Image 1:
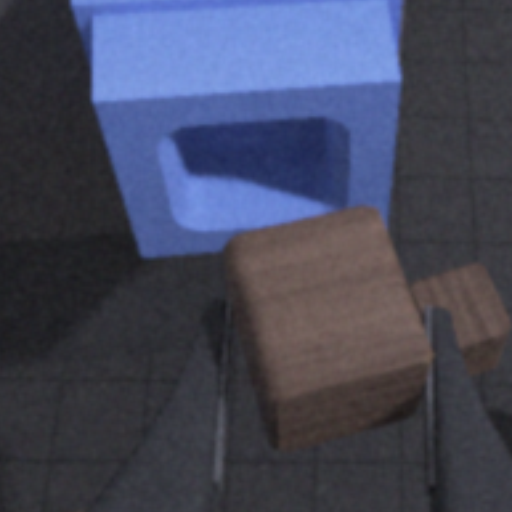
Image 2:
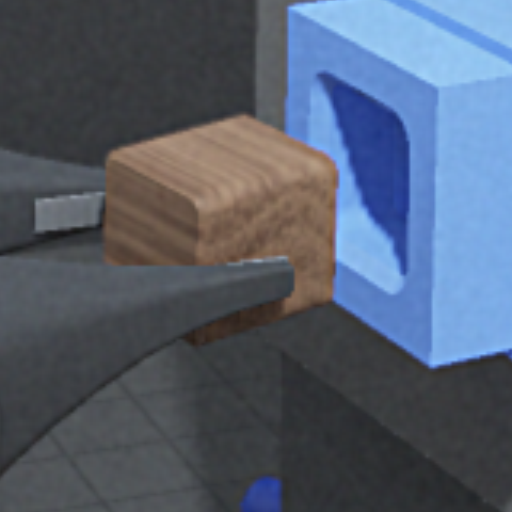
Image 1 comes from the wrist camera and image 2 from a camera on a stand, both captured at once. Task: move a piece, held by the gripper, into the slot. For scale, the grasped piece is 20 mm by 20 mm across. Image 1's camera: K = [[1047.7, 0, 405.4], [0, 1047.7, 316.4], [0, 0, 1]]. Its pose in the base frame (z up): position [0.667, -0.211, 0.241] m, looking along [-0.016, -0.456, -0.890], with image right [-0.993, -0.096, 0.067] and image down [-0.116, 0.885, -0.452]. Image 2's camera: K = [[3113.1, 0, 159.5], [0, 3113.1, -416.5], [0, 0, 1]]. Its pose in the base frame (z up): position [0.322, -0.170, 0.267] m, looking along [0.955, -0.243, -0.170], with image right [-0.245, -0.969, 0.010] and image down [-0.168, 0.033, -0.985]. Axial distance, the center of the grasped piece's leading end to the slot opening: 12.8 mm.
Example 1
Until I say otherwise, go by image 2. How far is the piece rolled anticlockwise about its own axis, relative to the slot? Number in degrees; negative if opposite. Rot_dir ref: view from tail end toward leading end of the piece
-2
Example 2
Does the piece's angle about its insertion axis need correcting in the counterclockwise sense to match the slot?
Yes.
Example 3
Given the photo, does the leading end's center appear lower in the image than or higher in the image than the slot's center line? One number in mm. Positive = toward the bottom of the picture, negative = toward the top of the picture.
1.7
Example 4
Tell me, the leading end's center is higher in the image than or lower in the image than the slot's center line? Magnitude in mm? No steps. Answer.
Lower, 1.7 mm
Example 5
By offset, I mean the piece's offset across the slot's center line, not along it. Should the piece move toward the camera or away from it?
away
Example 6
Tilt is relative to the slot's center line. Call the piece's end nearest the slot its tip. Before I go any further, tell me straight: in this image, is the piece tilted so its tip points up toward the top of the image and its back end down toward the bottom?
Yes
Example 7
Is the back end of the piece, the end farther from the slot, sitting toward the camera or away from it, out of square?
Toward the camera
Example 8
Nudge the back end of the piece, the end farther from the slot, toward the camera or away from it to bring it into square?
Away from it
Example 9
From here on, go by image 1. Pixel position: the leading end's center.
(300, 256)
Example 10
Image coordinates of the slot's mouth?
(258, 177)
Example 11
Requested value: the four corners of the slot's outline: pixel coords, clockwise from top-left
(170, 137), (335, 125), (334, 212), (190, 225)
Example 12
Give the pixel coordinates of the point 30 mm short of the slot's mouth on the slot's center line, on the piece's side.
(278, 381)
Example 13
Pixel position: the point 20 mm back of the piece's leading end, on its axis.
(345, 392)
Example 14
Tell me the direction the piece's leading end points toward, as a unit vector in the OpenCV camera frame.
[-0.32, -0.86, 0.40]
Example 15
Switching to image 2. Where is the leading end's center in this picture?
(289, 207)
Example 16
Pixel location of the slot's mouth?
(357, 181)
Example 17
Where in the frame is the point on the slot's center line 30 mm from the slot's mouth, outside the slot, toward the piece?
(152, 219)
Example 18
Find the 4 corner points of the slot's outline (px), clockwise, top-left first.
(318, 80), (402, 129), (398, 284), (315, 230)
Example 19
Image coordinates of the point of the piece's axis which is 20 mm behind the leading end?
(164, 244)
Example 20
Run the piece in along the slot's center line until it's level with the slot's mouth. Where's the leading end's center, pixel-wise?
(375, 191)
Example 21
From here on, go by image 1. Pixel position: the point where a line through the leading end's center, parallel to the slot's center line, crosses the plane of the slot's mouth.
(291, 174)
